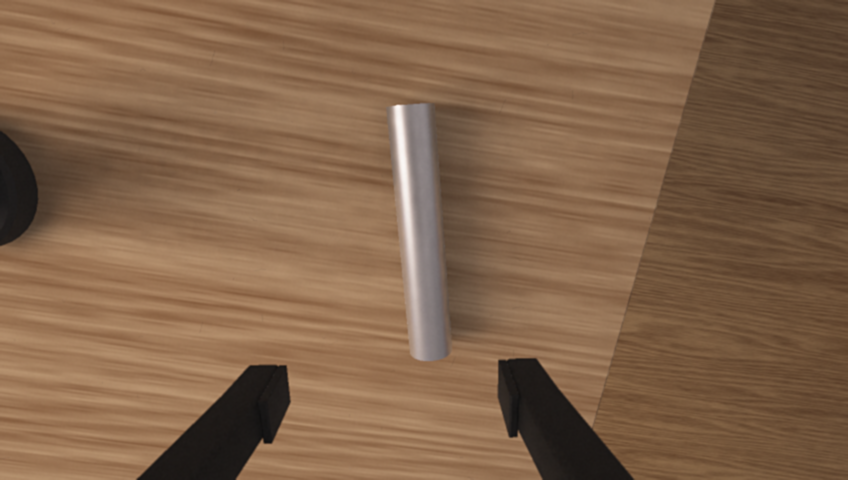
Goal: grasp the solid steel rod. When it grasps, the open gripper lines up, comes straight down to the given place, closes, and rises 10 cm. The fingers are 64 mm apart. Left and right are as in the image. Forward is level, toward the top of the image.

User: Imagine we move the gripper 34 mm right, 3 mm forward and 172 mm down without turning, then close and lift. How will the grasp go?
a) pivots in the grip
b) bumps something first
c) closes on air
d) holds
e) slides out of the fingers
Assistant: b

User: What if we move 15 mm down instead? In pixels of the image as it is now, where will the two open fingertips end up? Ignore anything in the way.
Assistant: (301, 358) and (490, 353)

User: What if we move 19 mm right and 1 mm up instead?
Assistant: (352, 385) and (561, 380)
